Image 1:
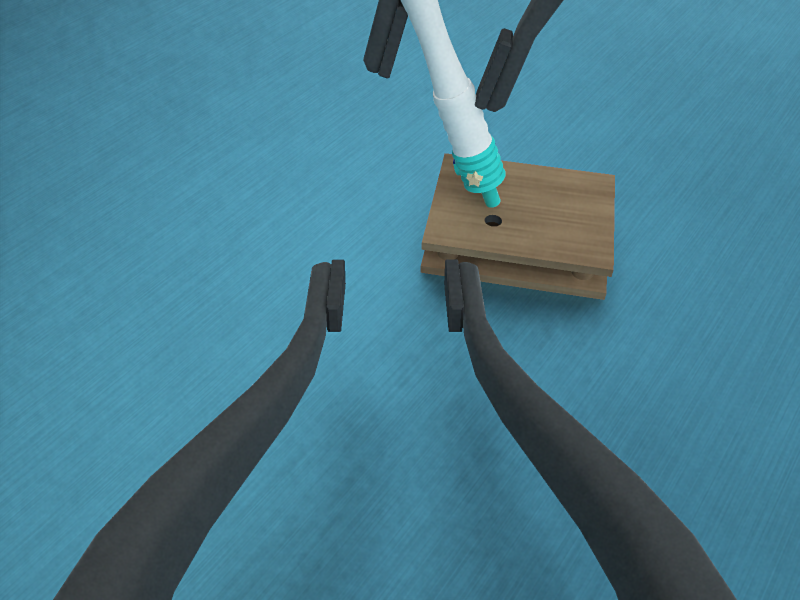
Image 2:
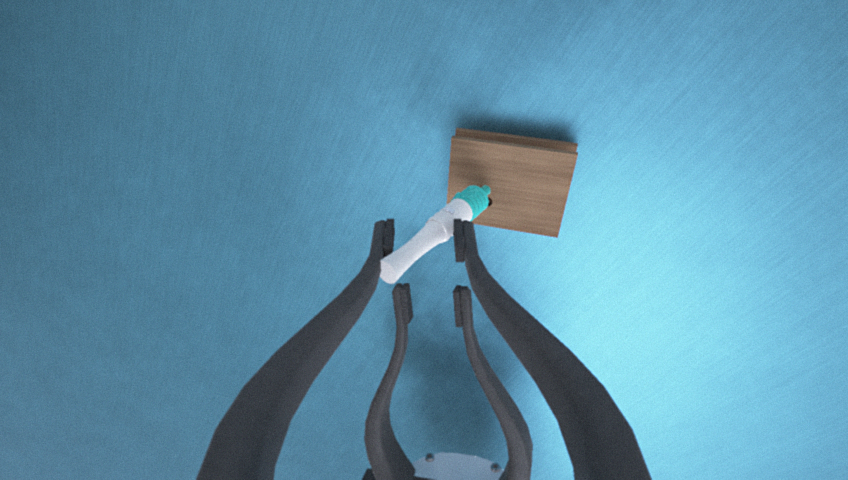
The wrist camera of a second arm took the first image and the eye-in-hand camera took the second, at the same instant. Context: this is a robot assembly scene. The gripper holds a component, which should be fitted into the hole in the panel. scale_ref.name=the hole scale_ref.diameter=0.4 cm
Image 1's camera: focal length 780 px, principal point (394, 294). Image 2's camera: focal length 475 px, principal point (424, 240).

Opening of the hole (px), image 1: (493, 220)
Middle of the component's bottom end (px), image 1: (493, 202)
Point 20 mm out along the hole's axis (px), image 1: (502, 149)
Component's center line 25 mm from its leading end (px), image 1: (461, 114)
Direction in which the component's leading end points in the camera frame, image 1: [0.35, 0.66, 0.66]
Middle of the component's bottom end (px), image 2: (486, 189)
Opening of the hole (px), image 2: (487, 201)
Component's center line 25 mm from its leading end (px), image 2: (447, 221)
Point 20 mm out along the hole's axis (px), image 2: (478, 231)
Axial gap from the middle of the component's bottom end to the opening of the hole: 0.8 mm
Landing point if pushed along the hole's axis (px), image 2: (486, 188)
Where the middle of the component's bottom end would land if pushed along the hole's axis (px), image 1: (492, 205)

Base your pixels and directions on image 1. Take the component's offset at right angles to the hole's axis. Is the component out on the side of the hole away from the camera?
Yes

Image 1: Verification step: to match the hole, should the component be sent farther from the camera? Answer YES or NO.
NO

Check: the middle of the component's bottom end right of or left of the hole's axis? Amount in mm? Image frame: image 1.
Left, 0.6 mm

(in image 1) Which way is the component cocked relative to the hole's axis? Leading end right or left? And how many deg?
Right, 21 degrees

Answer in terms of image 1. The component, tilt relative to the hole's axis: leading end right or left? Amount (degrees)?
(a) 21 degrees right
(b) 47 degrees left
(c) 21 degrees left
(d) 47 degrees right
a
